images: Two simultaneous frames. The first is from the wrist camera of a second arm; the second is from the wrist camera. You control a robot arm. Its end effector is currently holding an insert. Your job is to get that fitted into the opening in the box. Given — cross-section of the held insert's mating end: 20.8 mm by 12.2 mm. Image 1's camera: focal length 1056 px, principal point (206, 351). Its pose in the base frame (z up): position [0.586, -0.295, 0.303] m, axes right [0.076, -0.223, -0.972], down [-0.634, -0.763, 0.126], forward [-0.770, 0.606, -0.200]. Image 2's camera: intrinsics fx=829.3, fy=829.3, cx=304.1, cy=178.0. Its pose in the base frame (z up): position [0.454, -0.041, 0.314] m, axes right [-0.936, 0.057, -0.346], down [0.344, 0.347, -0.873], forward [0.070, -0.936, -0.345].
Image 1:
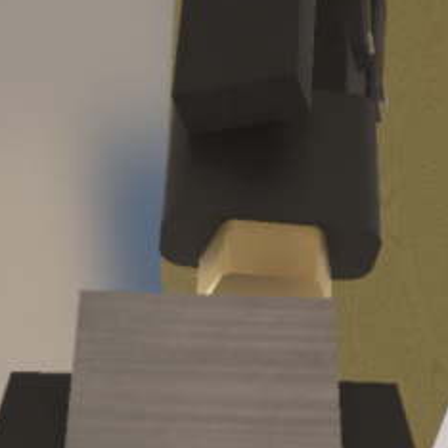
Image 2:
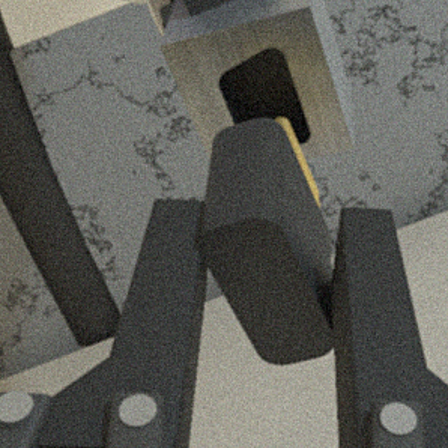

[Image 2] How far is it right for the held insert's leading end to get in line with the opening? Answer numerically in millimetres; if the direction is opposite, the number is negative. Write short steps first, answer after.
Tip at (274, 163), opening at (263, 103)
Gap along the axis ≈ 9.8 mm
Pushed straight in, it lands at (277, 136)
Its miss has a component of 17.4 px right
Scale that way ≈ 4.89 px/mm
Offset = 17.4 / 4.89 = 3.6 mm
=> -3.6
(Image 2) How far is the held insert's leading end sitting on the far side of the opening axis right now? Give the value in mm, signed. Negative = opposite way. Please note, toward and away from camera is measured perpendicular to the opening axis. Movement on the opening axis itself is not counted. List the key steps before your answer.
Image 2: tip at (274, 163), opening at (263, 103)
Image 1: tip at (267, 298), opening at (210, 352)
Let g be the gap along the axis, d the offset away from image 2's camera, and s the offset to the right in image 2
s ≈ 3.6 mm
In image 2 it looks 11.4 mm out along the axis: 0.52 g + 0.86 d - 0.02 s = 11.4
In image 1 it looks 8.2 mm out along the axis: 0.87 g + 0.18 d - 0.46 s = 8.2
Solving: g = 9.8 mm, d = 7.4 mm
=> 7.4
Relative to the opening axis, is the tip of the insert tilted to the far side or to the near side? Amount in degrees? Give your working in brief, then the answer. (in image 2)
If it were straight, the insert would be seen about 35° from end-on
It's seen about 37° from end-on
Its tail end leans 37 - 35 = 2° to the far side, so its tip points to the near side
=> 2° to the near side
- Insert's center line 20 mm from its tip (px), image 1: (270, 194)
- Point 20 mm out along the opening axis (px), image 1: (213, 239)
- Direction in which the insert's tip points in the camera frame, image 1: [-0.05, 0.85, -0.52]
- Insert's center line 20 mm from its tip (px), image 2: (272, 230)
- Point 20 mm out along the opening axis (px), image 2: (256, 159)
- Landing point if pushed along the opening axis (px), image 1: (268, 355)
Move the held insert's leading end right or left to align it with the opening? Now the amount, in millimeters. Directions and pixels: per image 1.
8.3 mm left
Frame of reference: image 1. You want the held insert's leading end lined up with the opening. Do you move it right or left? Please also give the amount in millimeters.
8.3 mm left
